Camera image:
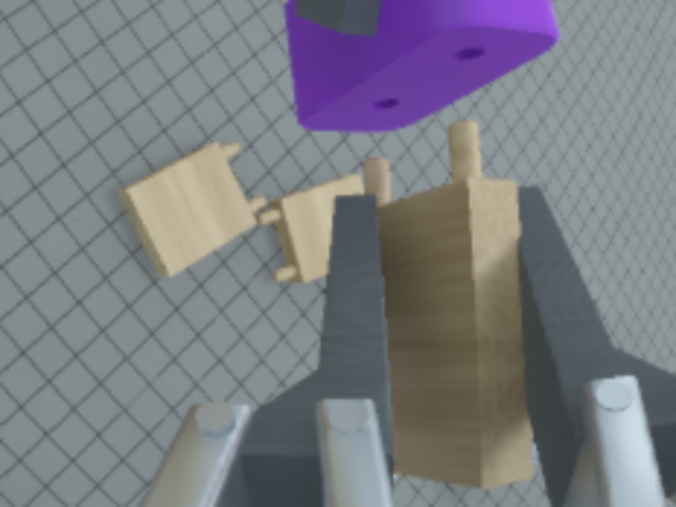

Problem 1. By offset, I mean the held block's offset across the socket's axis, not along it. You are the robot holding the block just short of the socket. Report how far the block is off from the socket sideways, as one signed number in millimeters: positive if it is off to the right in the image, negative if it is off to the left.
-3 mm
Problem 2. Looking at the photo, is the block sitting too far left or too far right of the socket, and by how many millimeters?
Too far left, 3 mm
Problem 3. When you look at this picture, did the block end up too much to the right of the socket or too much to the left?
left
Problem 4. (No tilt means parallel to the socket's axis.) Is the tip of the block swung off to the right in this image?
Yes.
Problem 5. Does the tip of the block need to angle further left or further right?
Further left
